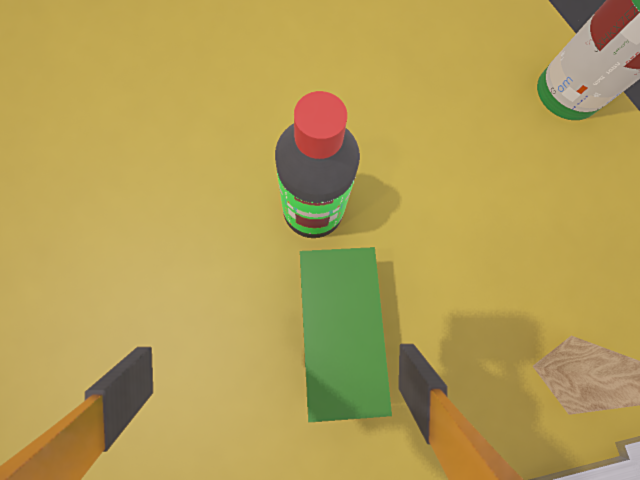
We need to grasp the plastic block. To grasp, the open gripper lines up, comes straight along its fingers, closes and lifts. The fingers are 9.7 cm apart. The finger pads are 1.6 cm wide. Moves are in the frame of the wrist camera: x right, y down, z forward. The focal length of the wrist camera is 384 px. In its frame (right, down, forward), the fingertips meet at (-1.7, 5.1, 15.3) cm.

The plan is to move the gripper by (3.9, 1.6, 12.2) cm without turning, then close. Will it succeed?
Yes
